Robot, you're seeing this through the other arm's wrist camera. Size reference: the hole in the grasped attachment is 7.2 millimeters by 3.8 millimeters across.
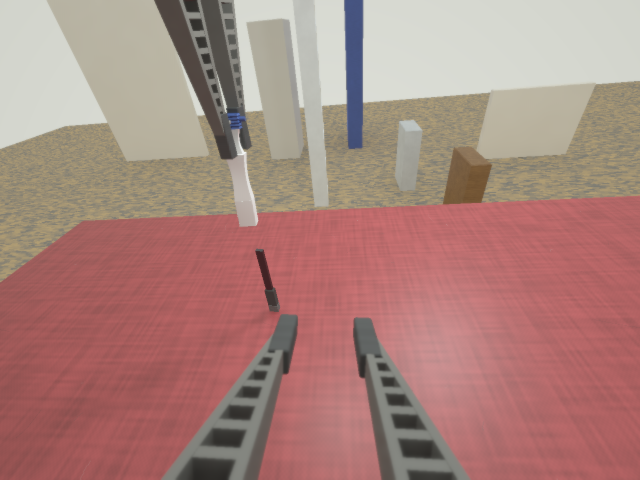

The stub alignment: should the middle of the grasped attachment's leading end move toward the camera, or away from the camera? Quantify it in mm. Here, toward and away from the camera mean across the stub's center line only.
toward, 1 mm

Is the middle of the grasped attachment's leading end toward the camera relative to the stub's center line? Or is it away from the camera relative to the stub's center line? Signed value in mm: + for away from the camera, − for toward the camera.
+1

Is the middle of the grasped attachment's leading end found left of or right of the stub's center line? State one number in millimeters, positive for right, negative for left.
-2

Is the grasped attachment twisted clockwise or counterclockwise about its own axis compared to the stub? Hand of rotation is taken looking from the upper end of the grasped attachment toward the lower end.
counterclockwise

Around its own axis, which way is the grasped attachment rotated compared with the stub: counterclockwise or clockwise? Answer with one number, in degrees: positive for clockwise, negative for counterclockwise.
-13

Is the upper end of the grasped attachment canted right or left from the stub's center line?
right

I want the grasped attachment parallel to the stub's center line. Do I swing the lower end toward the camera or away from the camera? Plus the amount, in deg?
away, 6 deg

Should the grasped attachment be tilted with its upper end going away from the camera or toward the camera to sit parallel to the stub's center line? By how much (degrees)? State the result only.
toward, 6 deg
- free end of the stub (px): [259, 250]
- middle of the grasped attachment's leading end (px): [249, 223]
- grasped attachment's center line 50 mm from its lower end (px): [237, 162]
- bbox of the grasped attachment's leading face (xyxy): [239, 220, 258, 227]
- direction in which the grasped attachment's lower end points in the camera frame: [0.05, 0.88, 0.48]
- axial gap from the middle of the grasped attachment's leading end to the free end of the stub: 28 mm
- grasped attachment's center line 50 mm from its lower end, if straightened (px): [233, 165]
